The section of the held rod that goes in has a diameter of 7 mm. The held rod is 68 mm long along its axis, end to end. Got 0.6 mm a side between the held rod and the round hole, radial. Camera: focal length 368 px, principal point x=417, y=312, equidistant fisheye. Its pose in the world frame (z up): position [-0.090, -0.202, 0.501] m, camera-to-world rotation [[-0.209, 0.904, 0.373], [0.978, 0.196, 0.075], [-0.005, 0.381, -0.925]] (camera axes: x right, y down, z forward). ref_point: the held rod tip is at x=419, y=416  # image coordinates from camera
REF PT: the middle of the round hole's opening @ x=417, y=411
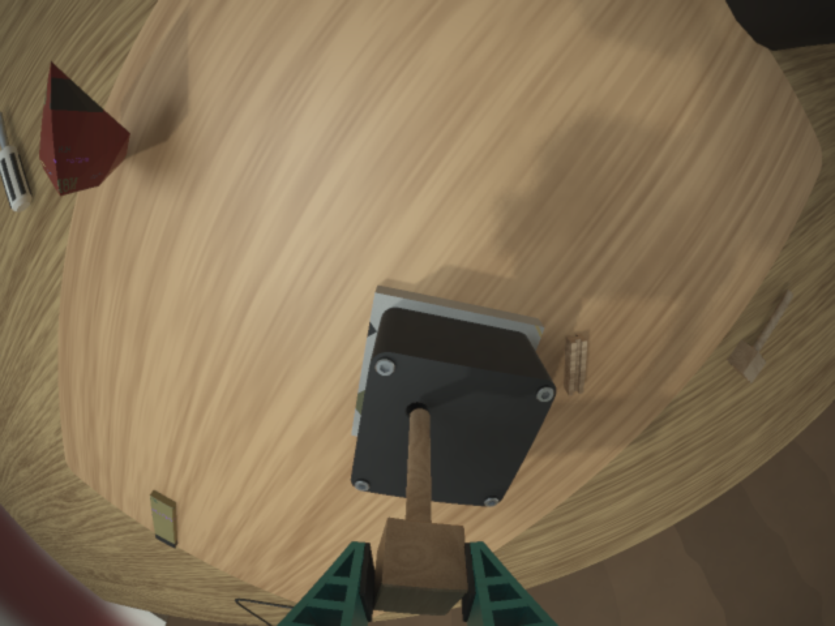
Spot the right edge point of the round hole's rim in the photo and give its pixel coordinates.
x=428, y=411
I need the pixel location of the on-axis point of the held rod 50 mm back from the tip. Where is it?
x=418, y=540
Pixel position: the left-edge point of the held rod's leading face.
x=410, y=416
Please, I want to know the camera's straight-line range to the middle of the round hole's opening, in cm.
13.9 cm
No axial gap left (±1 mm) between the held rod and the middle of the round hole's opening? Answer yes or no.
no
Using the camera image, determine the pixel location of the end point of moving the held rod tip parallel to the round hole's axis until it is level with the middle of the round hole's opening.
x=419, y=405
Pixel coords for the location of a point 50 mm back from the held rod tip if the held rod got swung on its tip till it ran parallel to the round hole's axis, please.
x=419, y=535
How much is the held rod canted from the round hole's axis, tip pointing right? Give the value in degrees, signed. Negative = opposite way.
1
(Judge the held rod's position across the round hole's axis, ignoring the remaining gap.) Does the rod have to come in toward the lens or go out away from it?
out
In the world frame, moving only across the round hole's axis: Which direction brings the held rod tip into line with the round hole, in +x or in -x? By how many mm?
+x, 3.2 mm
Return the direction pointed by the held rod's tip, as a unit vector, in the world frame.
[-0.05, 0.00, -1.00]
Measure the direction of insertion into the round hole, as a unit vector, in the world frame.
[0.00, 0.00, -1.00]
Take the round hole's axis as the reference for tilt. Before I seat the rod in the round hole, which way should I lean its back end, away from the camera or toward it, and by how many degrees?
Toward the camera, by 3 degrees.
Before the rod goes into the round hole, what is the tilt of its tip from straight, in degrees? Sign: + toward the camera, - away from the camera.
+3°
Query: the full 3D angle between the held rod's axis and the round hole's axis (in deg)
3°
